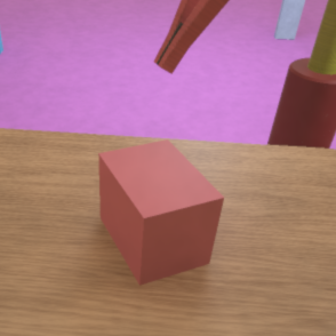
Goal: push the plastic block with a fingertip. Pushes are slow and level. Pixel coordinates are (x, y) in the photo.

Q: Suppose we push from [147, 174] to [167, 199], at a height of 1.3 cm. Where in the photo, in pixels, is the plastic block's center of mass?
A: [154, 209]

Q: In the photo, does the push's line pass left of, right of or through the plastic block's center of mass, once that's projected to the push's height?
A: Right of it

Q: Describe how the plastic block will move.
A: It slides, and turns clockwise by about 15° (seen from above).
